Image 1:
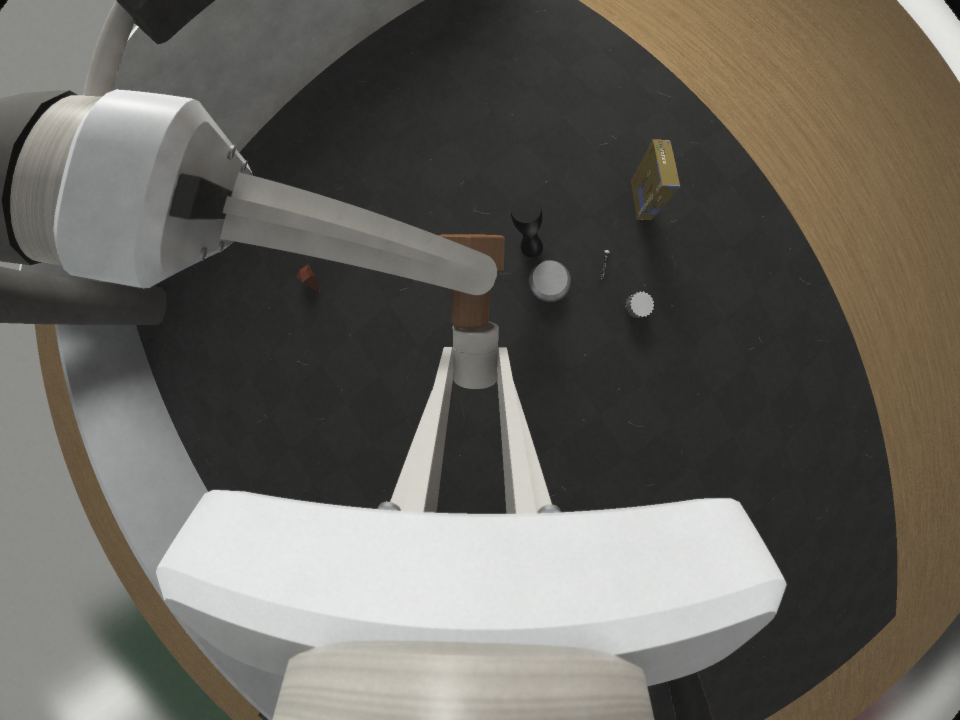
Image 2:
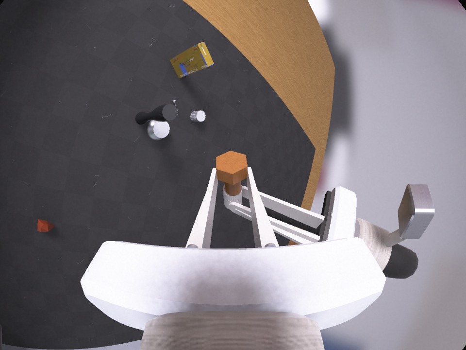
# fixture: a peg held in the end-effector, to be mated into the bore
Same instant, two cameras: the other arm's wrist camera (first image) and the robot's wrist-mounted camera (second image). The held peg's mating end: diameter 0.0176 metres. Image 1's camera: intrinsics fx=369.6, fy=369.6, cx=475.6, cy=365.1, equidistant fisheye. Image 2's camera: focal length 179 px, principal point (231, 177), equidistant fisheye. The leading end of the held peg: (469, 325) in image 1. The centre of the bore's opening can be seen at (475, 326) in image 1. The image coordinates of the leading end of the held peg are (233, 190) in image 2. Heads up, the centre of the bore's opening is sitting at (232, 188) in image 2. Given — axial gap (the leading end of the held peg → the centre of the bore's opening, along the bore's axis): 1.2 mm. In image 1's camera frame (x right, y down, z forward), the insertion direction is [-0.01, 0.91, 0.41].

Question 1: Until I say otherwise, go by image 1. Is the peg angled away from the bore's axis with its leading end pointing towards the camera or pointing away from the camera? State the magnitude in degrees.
towards, 2 degrees
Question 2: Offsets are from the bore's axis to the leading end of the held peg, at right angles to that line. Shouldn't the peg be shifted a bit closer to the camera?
No
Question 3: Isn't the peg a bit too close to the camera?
Yes
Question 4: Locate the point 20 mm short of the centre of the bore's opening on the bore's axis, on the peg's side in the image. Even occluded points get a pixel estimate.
(475, 285)
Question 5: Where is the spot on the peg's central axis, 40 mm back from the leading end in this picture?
(471, 240)
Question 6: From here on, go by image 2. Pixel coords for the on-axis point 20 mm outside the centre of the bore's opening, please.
(232, 176)
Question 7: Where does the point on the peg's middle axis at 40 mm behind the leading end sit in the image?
(231, 162)
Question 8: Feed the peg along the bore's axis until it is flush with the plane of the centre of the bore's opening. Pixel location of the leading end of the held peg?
(233, 190)
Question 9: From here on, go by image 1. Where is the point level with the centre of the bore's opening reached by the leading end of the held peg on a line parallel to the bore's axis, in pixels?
(469, 327)
